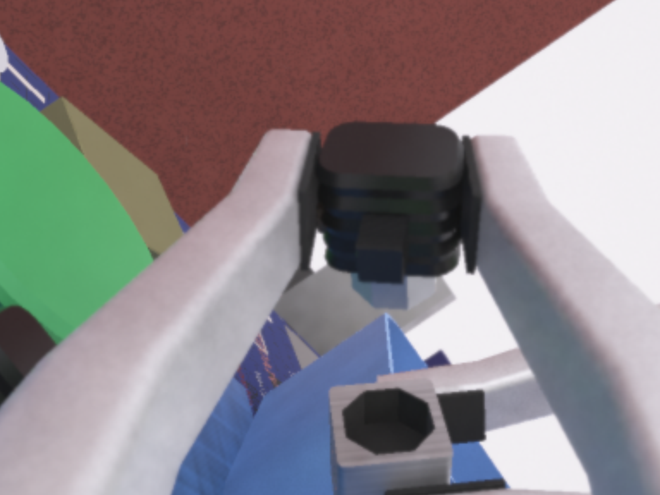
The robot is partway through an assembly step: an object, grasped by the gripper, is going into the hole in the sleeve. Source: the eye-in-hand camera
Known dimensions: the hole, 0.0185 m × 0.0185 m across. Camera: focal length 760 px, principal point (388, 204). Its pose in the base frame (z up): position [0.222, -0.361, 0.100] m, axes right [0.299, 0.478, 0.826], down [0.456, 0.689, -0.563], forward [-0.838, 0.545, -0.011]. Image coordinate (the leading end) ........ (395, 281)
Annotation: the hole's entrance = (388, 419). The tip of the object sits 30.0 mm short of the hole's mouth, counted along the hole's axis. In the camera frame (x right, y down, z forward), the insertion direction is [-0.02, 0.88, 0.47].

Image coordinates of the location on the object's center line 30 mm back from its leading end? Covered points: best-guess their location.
(390, 153)
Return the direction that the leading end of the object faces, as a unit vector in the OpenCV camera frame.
[0.04, 0.79, 0.61]
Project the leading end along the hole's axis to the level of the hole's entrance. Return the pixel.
(391, 398)
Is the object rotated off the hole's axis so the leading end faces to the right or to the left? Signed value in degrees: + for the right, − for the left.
3
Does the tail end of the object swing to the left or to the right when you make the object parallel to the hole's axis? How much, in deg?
right, 3°
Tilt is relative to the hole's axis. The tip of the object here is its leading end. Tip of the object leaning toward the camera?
No
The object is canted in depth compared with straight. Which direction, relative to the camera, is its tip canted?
Away from the camera
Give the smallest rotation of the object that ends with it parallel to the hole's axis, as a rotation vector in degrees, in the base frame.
[-6, -4, -7]
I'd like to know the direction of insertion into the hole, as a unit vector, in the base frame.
[0.00, 0.85, -0.52]
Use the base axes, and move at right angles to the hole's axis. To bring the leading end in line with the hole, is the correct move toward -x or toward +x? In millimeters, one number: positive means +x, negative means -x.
5.9
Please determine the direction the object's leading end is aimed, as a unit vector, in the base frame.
[-0.14, 0.89, -0.42]
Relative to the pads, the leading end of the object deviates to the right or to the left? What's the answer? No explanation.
right
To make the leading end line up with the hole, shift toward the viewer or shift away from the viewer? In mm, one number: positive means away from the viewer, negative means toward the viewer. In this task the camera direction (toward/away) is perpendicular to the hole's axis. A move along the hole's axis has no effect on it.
-6.4
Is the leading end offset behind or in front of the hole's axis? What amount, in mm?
behind, 6.4 mm
